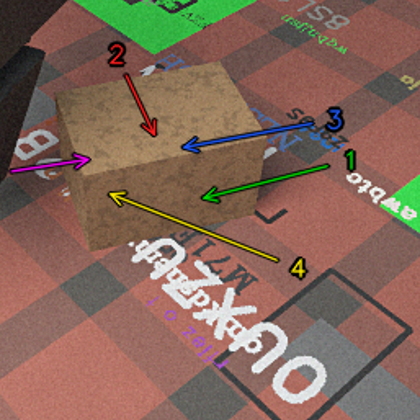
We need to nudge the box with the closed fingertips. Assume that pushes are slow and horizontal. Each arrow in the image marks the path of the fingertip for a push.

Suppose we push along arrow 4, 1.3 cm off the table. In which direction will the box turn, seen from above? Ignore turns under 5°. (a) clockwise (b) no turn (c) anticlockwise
a
